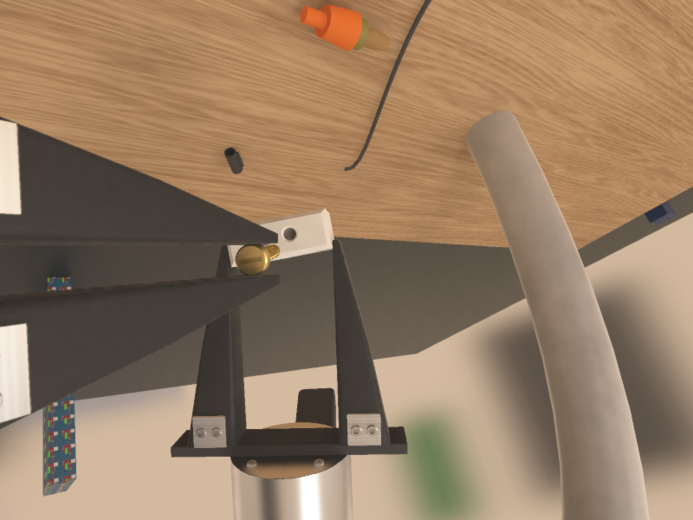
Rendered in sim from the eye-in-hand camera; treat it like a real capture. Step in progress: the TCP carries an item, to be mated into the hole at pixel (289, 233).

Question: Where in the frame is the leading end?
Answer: (273, 250)

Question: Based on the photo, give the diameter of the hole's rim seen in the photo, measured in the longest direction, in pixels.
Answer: 13

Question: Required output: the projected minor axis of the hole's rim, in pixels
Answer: 13

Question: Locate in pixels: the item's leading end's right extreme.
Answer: (280, 250)

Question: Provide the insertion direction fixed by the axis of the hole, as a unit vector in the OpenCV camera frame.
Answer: [0.05, -0.01, 1.00]

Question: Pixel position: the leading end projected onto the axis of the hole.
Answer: (277, 230)

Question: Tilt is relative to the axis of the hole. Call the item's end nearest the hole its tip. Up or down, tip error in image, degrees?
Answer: Up 5.2°

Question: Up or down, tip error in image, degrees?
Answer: Up 5.2°

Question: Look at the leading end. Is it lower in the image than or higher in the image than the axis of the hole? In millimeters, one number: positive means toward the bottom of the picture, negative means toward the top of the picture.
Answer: 8.8

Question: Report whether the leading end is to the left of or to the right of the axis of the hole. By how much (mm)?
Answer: 1.7 mm left

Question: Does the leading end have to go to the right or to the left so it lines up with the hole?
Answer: Right
